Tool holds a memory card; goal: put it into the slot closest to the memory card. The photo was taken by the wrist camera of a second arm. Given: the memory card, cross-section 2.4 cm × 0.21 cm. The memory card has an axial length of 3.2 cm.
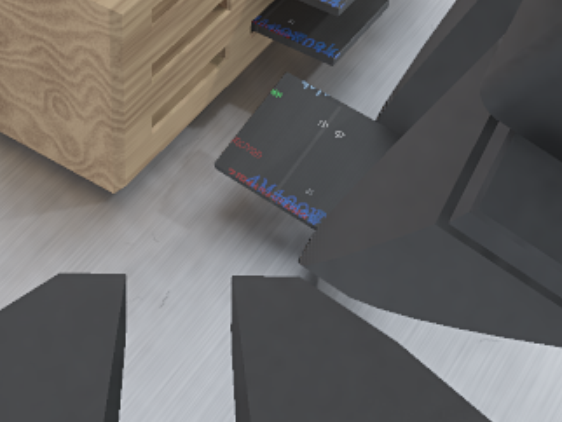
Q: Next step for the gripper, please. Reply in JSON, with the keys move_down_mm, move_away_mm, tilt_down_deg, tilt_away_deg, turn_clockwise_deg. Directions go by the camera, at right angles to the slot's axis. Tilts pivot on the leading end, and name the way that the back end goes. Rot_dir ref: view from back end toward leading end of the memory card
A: {"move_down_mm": -0.6, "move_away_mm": 1.0, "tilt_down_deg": -4, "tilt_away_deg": 1, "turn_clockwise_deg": 20}
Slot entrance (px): (191, 87)
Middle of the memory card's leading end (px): (251, 119)
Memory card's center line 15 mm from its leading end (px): (314, 156)
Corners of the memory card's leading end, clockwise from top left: (286, 71), (287, 76), (214, 168), (213, 163)
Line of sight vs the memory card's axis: 67°
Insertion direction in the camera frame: [-0.81, -0.35, 0.47]
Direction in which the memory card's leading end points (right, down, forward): [-0.77, -0.41, 0.49]
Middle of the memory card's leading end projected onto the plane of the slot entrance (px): (188, 89)
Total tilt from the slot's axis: 4°
